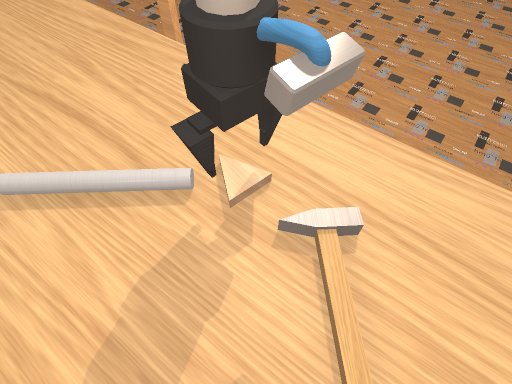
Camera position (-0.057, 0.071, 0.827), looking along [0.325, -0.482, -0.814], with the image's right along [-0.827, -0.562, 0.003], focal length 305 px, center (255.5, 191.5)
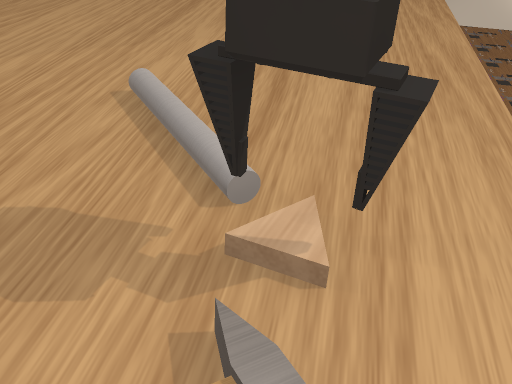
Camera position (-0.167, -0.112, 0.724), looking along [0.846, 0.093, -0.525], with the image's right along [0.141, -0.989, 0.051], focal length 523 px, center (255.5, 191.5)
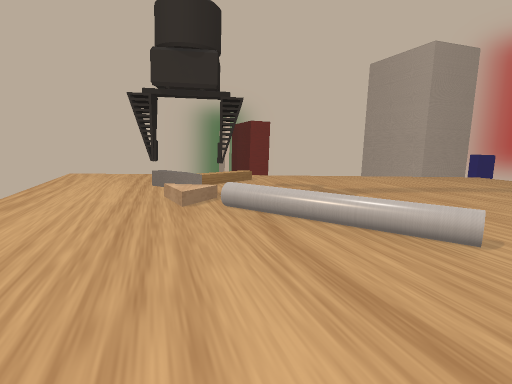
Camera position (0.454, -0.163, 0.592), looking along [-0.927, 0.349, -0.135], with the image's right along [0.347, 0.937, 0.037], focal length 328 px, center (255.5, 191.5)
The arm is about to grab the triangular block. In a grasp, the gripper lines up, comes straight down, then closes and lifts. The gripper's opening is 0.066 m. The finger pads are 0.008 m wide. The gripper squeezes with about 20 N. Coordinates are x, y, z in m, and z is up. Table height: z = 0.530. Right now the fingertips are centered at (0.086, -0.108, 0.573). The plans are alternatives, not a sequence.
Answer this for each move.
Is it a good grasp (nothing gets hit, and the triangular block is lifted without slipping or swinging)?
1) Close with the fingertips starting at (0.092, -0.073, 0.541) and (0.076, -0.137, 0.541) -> Yes
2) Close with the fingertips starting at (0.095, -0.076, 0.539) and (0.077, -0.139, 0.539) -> Yes
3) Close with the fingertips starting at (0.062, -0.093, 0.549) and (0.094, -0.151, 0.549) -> No
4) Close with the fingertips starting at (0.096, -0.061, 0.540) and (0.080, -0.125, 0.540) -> No
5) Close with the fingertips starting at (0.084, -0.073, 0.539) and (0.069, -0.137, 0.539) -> Yes
